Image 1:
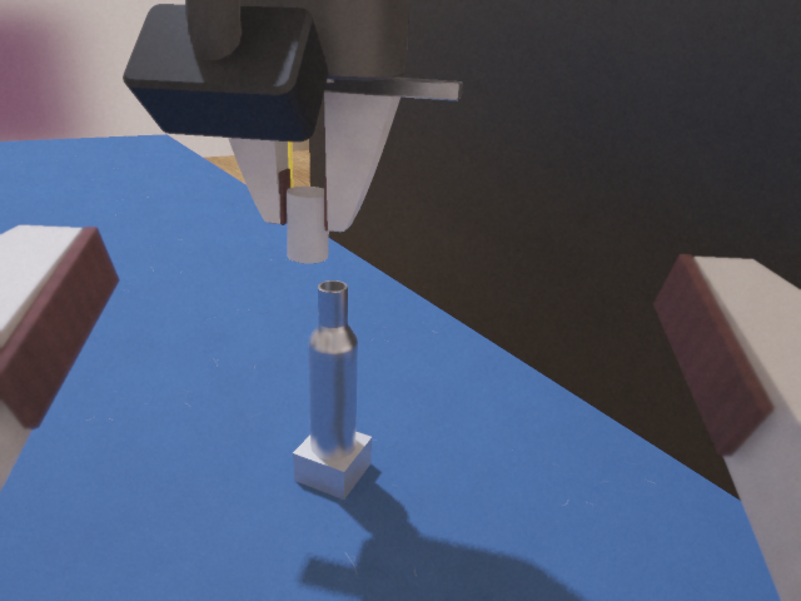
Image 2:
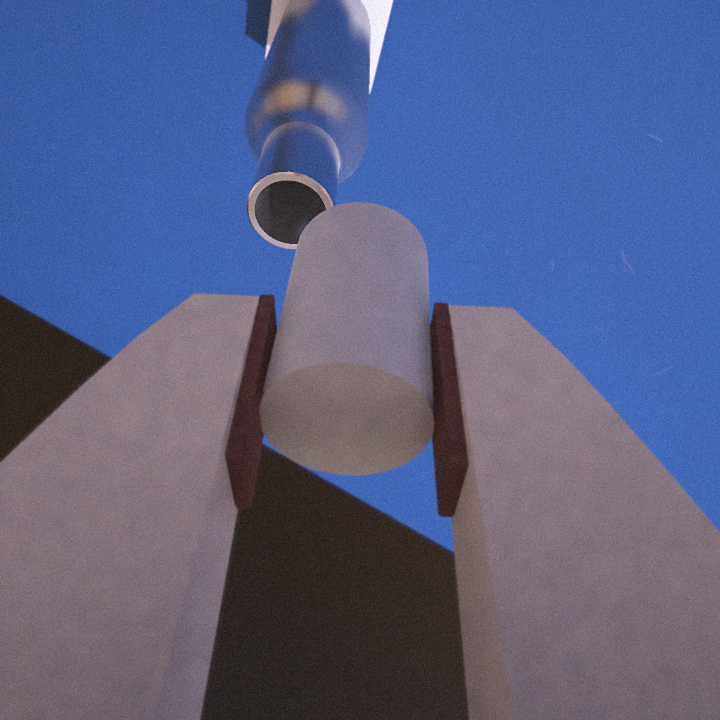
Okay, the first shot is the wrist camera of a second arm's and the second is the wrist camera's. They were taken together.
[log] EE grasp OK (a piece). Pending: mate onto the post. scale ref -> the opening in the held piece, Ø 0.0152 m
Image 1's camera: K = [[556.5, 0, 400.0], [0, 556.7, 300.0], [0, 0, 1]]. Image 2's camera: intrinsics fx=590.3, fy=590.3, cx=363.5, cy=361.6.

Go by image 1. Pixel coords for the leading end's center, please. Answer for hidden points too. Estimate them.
(307, 256)
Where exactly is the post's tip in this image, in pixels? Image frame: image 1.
(332, 286)
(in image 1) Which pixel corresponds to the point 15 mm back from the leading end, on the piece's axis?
(308, 223)
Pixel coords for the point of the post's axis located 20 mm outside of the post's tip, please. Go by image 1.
(332, 244)
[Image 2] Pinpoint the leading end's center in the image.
(361, 259)
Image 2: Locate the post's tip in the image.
(290, 213)
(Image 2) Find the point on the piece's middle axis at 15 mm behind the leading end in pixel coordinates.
(354, 333)
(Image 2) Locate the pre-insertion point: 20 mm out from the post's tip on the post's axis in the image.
(274, 294)
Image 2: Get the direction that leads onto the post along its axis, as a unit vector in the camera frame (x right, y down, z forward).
[0.02, -0.71, 0.71]
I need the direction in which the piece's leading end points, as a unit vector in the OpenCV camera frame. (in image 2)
[0.05, -0.70, 0.71]
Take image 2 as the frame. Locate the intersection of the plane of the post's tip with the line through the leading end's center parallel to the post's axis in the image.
(363, 208)
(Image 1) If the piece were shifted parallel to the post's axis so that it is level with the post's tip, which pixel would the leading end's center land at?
(308, 283)
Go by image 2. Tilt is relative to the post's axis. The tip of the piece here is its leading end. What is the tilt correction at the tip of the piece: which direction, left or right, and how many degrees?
Left, 2°
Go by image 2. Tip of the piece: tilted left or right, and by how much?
Right by 2°
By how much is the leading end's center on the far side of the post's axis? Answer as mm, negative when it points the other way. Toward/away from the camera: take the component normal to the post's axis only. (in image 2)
-2.5
